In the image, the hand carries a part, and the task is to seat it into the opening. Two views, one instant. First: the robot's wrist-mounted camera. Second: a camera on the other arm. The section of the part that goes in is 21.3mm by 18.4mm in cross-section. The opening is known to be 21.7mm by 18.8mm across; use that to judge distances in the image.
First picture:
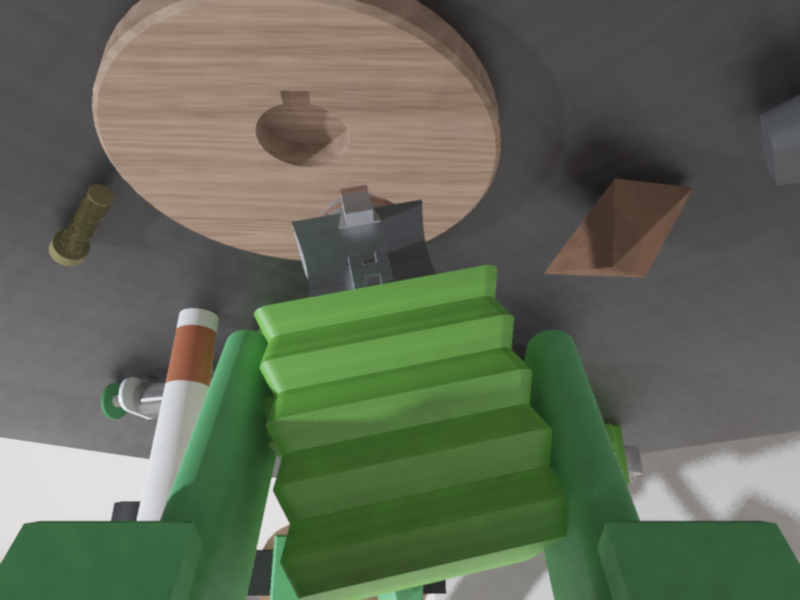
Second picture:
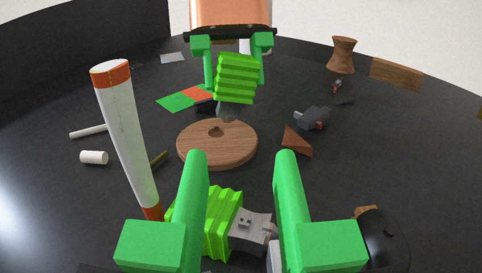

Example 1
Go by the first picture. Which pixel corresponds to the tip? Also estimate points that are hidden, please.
(354, 212)

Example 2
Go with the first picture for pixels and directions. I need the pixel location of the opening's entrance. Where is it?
(303, 137)

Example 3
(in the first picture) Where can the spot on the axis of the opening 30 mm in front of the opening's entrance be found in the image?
(291, 267)

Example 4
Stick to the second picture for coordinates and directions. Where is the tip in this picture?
(226, 120)

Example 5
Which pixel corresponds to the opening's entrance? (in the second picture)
(216, 132)

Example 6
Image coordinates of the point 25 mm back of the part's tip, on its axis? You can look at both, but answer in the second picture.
(230, 97)

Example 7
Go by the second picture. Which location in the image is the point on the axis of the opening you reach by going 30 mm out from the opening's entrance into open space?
(215, 107)

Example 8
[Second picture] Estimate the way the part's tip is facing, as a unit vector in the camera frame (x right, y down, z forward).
[-0.19, 0.85, 0.49]

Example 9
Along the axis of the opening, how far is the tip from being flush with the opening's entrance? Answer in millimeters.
15.9 mm

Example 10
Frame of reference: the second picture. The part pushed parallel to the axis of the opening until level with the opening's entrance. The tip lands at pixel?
(227, 133)

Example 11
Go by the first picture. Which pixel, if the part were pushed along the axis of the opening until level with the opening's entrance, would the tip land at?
(357, 148)

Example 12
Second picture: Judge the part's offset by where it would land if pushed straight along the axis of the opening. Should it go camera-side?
No.

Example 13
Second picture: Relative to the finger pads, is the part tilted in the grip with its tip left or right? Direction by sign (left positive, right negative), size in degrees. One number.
11.9

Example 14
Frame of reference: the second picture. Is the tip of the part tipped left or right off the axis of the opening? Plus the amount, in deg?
11.7° left

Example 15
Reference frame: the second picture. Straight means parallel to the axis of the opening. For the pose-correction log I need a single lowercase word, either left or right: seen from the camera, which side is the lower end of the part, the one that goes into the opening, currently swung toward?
left

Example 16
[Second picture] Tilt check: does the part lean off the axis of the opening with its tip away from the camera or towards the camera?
Towards

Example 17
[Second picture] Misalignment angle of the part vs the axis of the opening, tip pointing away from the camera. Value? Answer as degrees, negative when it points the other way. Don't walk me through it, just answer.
-3.7

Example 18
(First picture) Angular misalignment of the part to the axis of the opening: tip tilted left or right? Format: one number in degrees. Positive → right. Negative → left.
-11.3
